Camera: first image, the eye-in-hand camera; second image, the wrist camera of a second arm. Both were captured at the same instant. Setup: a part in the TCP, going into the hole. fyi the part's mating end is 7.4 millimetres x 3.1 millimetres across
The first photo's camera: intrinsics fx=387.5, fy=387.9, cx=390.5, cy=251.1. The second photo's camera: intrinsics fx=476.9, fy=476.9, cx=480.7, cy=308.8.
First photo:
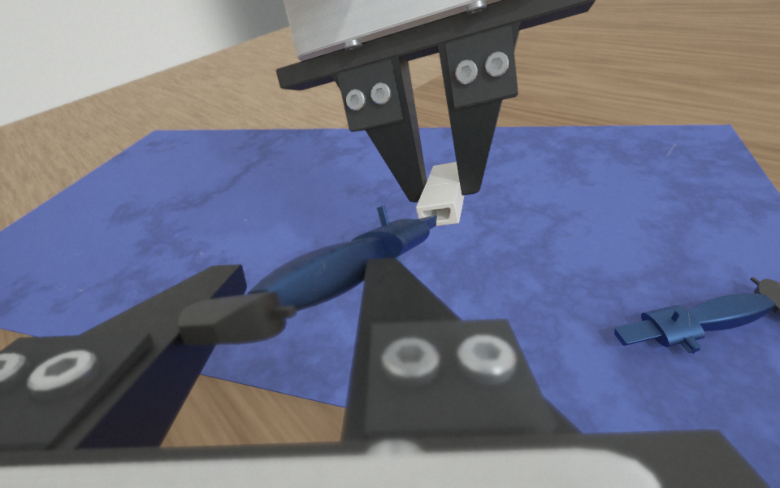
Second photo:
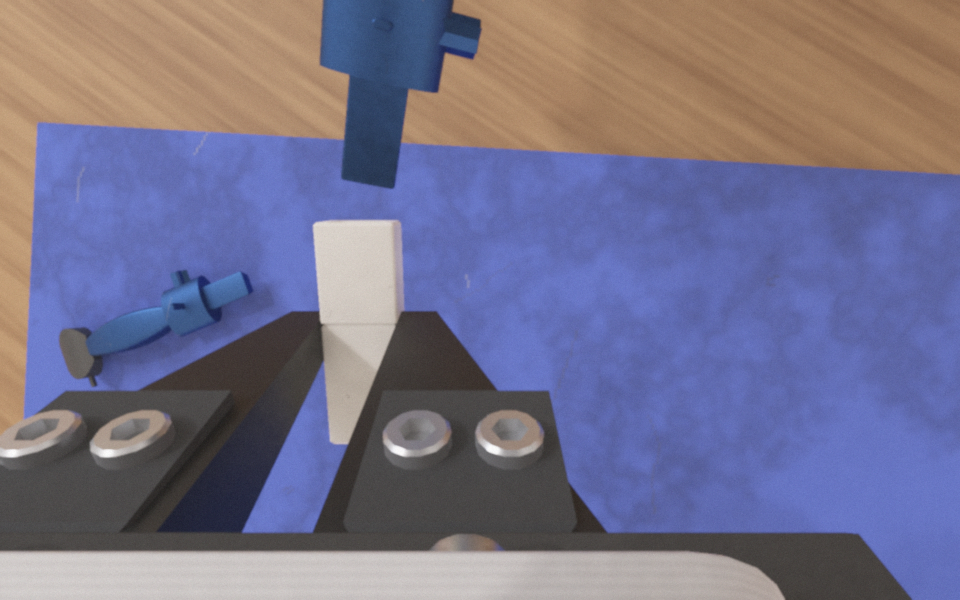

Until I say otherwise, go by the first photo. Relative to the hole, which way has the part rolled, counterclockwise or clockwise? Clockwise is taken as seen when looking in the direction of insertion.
counterclockwise
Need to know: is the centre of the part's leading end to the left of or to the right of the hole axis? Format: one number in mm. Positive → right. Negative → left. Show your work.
Tip at (426, 222), hole at (437, 215)
Gap along the axis ≈ 5.6 mm
Pushed straight in, it lands at (429, 213)
Its miss has a component of 7.9 px left
Scale that way ≈ 3.54 px/mm
Offset = 7.9 / 3.54 = 2.2 mm
=> -2.2
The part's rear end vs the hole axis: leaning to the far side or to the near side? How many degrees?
near side, 9°
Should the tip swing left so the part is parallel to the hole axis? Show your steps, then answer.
Tip at (426, 222)
50 mm back along its center line: (297, 286)
If it were straight, that would be at (378, 363)
The difference has a component of 99.6 px left
At about 5.96 px/mm, that's 99.6 / 5.96 = 16.7 mm
Its rear end leans asin(16.7 / 50) = 20° that way, so its tip points right
=> yes
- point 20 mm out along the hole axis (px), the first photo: (425, 253)
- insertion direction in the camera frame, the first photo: [0.24, -0.53, 0.82]
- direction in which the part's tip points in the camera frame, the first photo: [0.51, -0.27, 0.82]
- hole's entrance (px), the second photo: (358, 221)
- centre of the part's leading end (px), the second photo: (368, 181)
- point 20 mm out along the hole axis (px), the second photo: (350, 72)
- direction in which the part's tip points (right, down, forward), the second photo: [-0.23, 0.84, 0.49]
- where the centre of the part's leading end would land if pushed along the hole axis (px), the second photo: (370, 222)
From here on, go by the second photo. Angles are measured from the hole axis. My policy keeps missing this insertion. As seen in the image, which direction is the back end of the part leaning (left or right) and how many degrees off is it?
Right, 9 degrees
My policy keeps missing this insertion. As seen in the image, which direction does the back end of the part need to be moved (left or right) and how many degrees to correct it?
Left, 9 degrees
